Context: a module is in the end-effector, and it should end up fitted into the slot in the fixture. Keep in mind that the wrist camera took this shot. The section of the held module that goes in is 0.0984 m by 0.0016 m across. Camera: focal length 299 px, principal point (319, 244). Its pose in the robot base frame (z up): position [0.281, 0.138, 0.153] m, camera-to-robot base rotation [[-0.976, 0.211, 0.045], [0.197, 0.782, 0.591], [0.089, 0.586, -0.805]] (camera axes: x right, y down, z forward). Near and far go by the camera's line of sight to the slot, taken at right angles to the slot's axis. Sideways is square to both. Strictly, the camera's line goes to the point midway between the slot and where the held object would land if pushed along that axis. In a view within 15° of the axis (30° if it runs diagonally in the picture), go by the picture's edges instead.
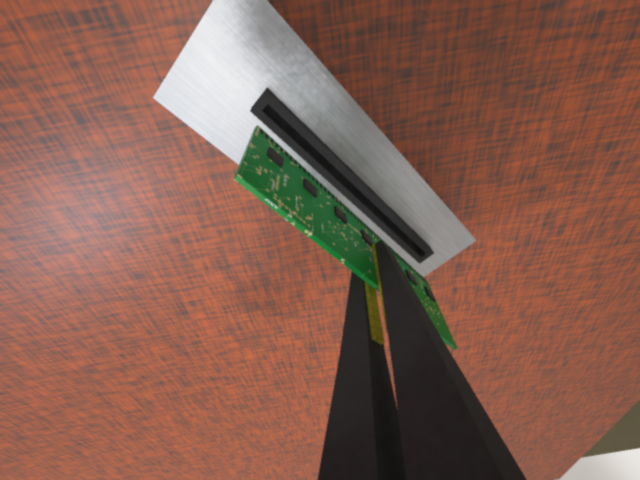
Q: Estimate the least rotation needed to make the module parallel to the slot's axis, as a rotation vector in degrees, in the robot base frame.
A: [2, -3, 0]
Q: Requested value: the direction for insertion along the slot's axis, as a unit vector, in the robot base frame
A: [0.00, 0.00, -1.00]
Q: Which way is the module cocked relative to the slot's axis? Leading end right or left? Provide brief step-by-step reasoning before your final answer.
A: Leading end at (357, 219)
30 mm back along its center line: (371, 273)
If it were straight, that would be at (376, 270)
The difference has a component of 6.2 px left
At about 3.31 px/mm, that's 6.2 / 3.31 = 1.9 mm
Its back end leans asin(1.9 / 30) = 4° that way, so its leading end points right
=> Right
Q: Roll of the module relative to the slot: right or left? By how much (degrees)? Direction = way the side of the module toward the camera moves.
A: Right, 1°
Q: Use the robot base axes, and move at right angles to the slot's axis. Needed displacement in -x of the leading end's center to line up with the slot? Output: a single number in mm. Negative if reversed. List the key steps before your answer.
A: Move right ≈ 4.0 mm, along [-0.98, -0.20, 0.00]
Move away from the camera ≈ -0.9 mm, along [-0.20, 0.98, 0.00]
x: 4.0 × -0.98 + -0.9 × -0.2 = -3.7 mm
=> 3.7
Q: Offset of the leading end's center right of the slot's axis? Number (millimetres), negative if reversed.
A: -4.0
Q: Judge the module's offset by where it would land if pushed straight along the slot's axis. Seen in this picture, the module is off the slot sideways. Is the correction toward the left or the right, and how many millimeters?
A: Toward the right, 4.0 mm
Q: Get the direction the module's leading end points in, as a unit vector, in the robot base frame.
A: [-0.06, -0.03, -1.00]
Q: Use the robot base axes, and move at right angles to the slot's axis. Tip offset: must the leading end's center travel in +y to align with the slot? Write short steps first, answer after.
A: Move right ≈ 4.0 mm, along [-0.98, -0.20, 0.00]
Move away from the camera ≈ -0.9 mm, along [-0.20, 0.98, 0.00]
y: 4.0 × -0.2 + -0.9 × 0.98 = -1.7 mm
=> No
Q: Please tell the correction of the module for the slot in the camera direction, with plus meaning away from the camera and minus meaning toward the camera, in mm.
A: -0.9 mm
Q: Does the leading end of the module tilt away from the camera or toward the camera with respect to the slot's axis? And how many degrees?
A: Toward, 1°
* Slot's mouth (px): (358, 195)
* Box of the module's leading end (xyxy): [260, 130, 424, 279]
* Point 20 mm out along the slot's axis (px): (369, 219)
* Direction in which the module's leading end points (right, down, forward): [-0.04, -0.62, 0.78]
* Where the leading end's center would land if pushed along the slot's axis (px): (350, 200)
